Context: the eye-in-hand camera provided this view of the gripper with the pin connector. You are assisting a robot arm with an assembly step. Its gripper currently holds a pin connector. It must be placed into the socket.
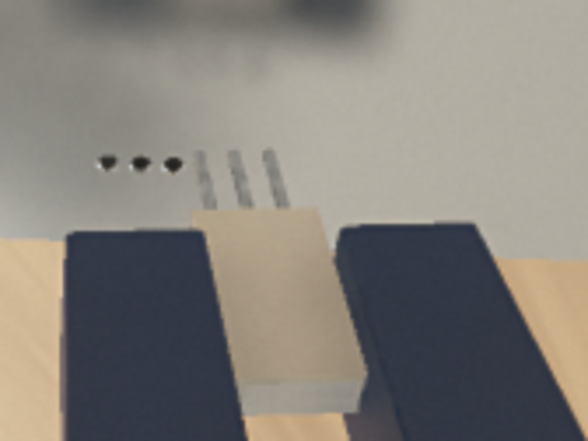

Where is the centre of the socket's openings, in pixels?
x=140, y=164

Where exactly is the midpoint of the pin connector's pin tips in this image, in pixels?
x=233, y=154

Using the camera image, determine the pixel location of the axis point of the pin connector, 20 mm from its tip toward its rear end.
x=287, y=371

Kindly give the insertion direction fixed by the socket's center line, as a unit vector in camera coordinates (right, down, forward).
[0.05, -0.60, 0.79]

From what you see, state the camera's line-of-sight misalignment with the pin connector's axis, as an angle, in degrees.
43°

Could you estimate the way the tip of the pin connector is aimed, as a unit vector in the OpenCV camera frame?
[-0.03, -0.61, 0.79]

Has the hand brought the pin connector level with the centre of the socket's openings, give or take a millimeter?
No

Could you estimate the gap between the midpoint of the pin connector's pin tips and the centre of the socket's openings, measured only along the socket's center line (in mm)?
5 mm

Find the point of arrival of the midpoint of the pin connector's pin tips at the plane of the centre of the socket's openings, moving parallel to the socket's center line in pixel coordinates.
x=228, y=111

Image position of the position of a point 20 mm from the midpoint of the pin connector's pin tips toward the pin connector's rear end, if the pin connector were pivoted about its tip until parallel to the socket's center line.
x=259, y=369

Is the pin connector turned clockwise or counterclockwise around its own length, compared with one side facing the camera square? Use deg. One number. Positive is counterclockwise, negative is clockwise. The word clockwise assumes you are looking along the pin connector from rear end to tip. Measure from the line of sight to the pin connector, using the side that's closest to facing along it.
-16

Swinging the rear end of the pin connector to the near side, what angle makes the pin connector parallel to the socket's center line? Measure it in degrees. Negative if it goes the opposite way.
+1

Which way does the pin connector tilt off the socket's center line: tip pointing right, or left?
Left

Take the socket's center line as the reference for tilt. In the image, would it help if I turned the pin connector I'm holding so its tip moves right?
Yes

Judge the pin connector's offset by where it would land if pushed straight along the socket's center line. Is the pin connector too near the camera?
Yes

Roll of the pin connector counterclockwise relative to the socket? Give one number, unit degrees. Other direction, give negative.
0

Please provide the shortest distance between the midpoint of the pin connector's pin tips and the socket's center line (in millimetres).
8 mm
